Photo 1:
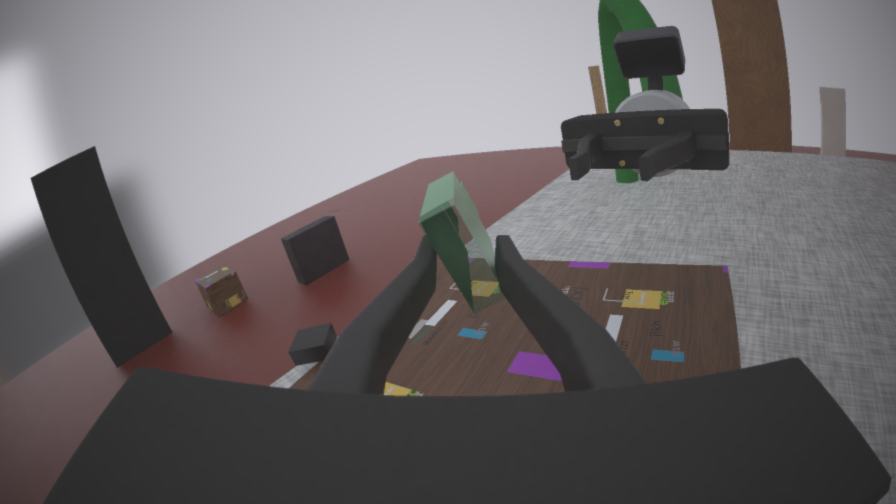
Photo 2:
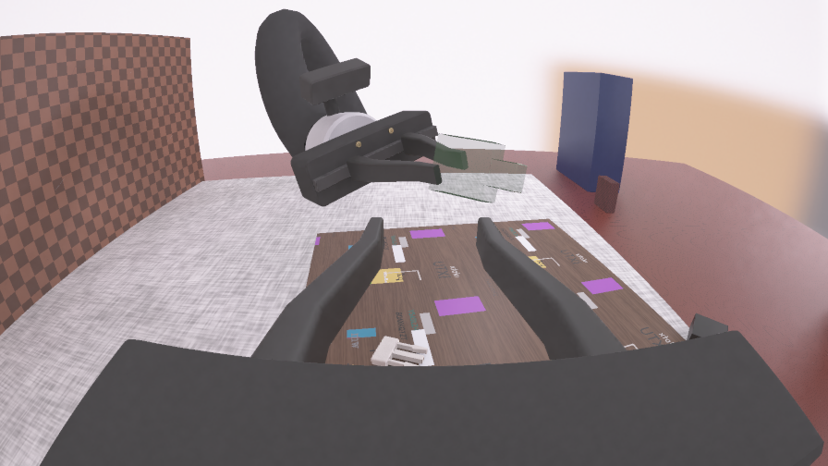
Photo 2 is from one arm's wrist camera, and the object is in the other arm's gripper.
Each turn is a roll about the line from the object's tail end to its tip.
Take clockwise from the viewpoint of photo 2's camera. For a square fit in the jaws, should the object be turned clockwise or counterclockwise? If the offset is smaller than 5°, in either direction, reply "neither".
Counterclockwise
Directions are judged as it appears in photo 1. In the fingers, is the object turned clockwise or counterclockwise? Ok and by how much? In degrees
Counterclockwise, 29°
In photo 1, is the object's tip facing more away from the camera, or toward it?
Away
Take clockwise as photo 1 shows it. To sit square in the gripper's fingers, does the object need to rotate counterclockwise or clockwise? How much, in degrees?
Clockwise, 29°
